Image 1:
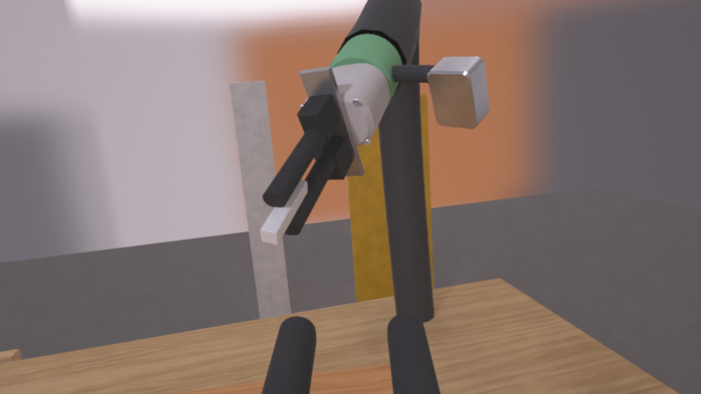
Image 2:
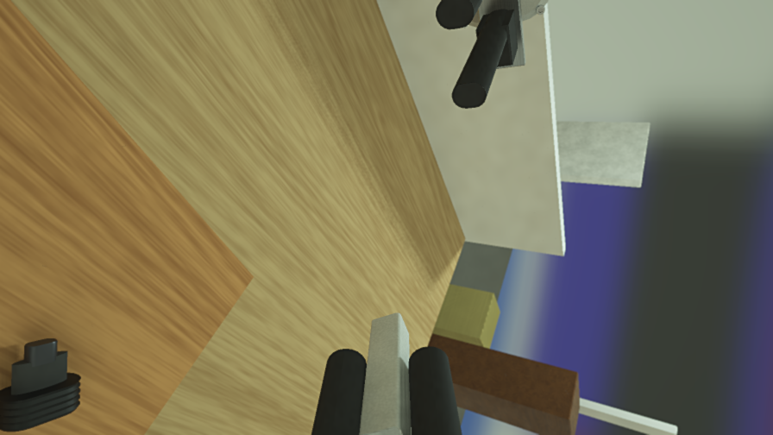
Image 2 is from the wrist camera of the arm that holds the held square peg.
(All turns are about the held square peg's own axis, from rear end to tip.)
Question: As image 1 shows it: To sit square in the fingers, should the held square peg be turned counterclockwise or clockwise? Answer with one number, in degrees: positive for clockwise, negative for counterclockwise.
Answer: -18
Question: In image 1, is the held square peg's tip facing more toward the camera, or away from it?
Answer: toward
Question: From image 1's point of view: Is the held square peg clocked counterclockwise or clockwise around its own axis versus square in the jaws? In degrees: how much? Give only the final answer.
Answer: clockwise, 18 degrees
